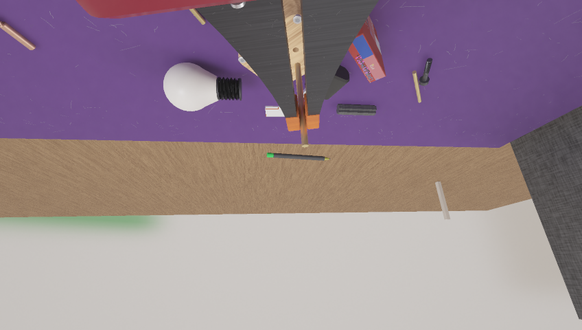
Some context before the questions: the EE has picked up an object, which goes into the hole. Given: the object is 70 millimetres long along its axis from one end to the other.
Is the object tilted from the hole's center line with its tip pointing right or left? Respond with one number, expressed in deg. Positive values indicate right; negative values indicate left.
-2
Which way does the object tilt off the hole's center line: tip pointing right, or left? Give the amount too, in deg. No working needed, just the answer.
2° left
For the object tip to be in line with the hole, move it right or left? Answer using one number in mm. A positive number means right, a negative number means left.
-0.7
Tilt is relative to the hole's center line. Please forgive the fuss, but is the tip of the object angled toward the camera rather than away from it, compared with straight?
Yes
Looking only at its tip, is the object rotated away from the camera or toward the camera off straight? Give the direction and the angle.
Toward the camera, 3°
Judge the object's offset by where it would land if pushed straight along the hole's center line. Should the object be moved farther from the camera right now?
Yes
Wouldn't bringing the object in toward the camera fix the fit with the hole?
No
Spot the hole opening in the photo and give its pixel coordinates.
[295, 49]
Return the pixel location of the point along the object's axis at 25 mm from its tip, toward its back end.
[300, 91]
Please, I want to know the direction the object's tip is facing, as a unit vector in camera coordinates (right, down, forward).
[-0.07, -0.94, 0.33]
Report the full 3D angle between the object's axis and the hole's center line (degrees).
3
